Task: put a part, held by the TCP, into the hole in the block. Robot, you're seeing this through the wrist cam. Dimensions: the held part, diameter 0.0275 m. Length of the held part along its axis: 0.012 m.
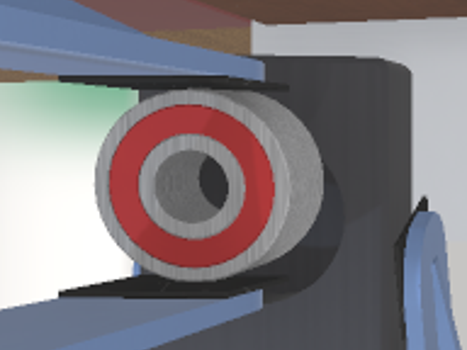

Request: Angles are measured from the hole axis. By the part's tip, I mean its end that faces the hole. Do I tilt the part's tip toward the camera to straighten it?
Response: No.
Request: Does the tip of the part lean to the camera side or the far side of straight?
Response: It leans to the camera side, by 5°.
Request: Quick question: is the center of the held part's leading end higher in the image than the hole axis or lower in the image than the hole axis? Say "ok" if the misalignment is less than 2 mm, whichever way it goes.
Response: Higher
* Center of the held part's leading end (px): (233, 178)
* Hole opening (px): (253, 217)
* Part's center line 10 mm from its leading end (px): (198, 185)
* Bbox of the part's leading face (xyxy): [142, 89, 323, 267]
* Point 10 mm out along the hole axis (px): (227, 222)
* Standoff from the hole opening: 7 mm
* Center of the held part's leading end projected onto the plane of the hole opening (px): (251, 177)
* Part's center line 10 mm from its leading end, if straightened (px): (204, 181)
